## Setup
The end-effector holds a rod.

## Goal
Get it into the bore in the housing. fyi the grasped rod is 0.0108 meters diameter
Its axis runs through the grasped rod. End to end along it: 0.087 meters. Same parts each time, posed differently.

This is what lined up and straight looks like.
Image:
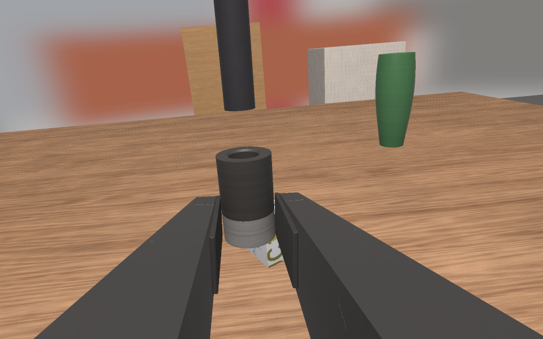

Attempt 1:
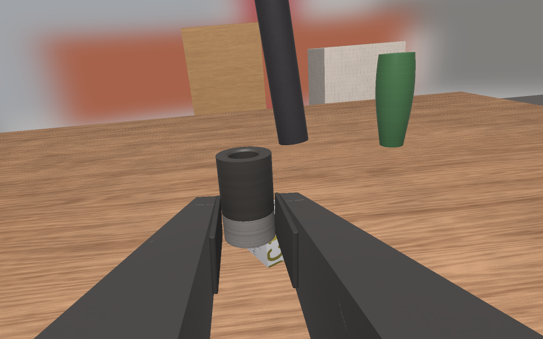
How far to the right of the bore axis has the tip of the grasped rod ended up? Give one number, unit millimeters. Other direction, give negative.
+18.3
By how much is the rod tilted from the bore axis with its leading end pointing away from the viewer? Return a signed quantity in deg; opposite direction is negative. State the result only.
-2.3

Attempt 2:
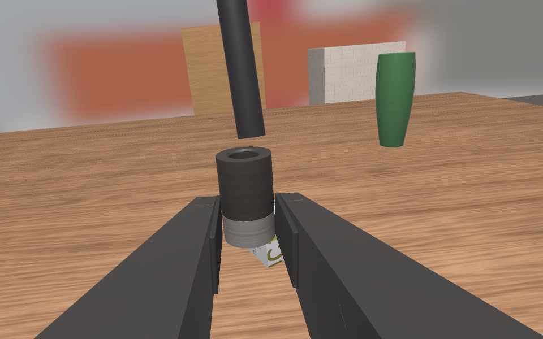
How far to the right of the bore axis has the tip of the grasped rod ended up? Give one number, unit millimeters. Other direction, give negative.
+3.6
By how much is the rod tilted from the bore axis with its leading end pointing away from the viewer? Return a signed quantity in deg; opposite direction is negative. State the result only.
-9.5

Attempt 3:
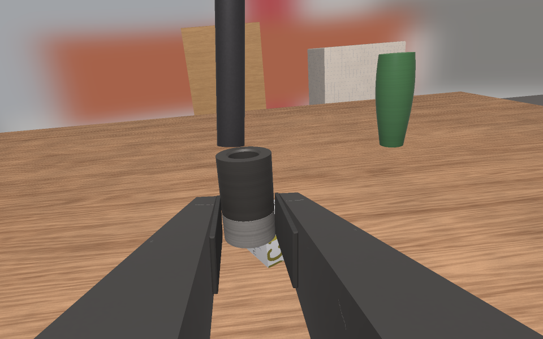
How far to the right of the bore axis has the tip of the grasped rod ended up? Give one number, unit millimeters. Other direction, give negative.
-4.5
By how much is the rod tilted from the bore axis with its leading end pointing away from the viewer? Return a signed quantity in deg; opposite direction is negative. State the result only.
-6.3

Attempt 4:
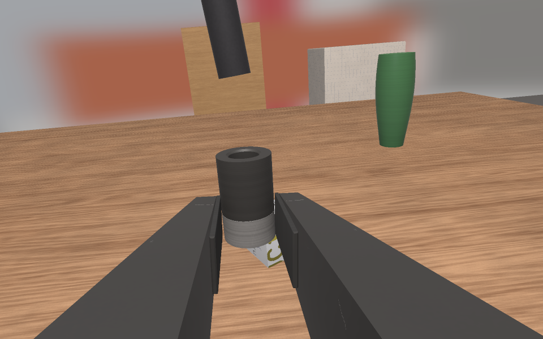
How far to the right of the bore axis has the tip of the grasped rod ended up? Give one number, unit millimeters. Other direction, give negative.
-0.8
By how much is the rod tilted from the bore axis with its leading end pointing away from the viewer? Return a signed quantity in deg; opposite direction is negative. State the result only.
-2.8

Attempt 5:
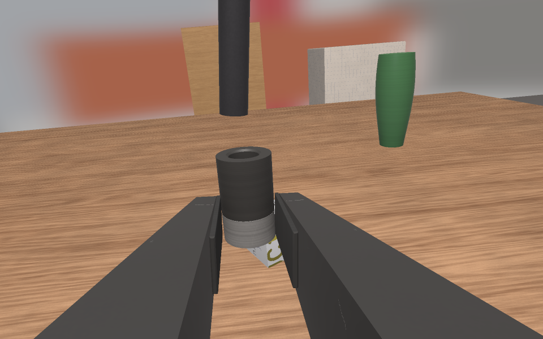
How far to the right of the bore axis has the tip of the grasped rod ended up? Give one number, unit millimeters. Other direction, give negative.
-2.3
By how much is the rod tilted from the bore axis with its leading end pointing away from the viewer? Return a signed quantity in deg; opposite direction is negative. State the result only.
+2.2

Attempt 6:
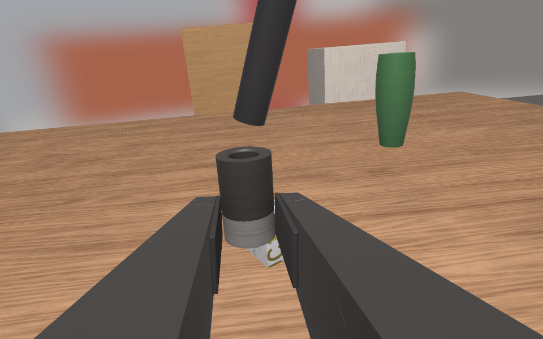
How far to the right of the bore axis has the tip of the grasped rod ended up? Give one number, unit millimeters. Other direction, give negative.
+2.8
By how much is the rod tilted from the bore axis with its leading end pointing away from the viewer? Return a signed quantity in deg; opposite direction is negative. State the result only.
+7.2

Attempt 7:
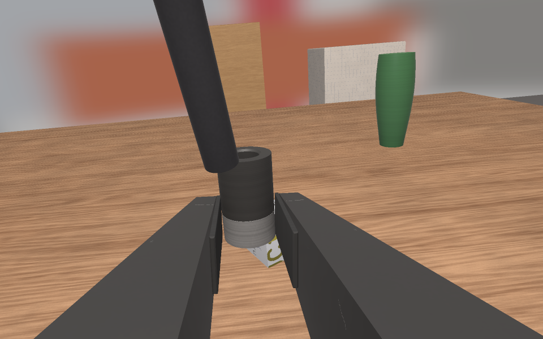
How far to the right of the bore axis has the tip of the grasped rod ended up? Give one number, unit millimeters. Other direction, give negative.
-7.5
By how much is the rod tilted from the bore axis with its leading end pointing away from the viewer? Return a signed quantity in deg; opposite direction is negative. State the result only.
+15.1
